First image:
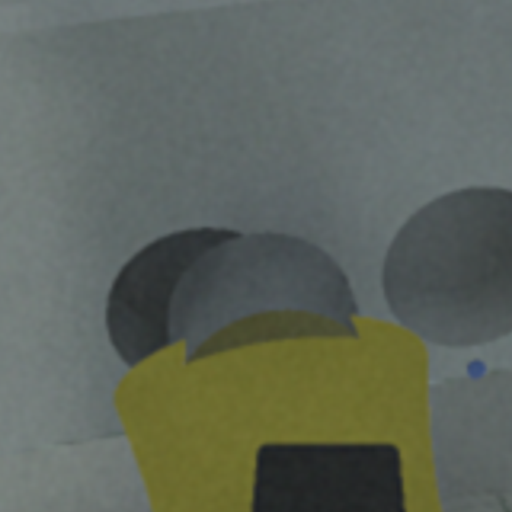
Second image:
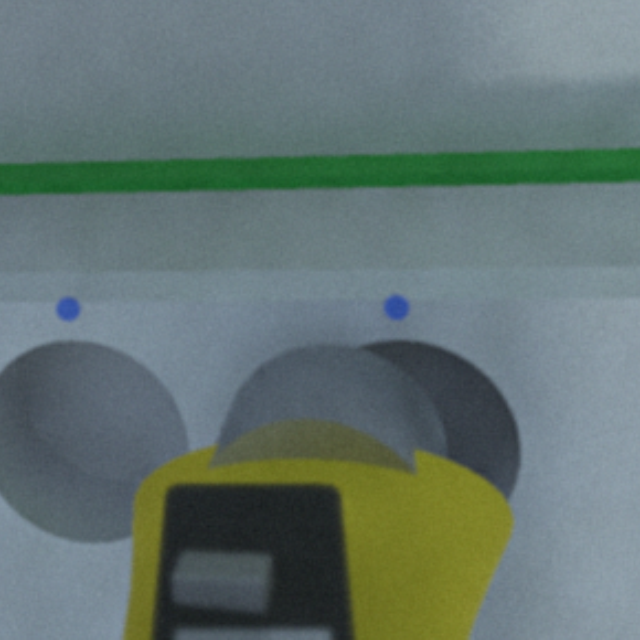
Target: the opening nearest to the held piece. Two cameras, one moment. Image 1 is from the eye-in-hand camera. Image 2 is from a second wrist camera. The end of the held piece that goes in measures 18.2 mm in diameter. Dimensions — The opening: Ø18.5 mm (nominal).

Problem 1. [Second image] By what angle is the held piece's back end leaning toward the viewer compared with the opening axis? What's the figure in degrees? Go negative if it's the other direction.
0

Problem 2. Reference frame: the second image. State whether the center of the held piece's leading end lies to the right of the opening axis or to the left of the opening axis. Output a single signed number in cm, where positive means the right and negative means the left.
-0.56

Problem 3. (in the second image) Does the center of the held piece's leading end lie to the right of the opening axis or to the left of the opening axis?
left
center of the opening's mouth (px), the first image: (201, 311)
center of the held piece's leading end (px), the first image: (260, 310)
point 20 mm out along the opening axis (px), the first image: (217, 447)
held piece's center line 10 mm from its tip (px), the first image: (272, 372)
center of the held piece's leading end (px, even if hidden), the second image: (335, 445)
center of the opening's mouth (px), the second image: (405, 447)
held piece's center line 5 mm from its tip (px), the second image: (328, 475)
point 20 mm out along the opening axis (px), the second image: (386, 588)
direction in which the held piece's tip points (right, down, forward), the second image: [0.17, -0.17, 0.97]
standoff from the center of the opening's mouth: 0.07 cm
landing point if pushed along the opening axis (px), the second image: (336, 440)
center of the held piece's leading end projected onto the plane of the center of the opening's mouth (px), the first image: (259, 306)

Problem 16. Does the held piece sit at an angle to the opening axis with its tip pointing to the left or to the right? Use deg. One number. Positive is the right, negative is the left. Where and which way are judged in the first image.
0

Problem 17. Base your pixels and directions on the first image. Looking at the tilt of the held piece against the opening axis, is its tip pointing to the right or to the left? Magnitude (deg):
0°
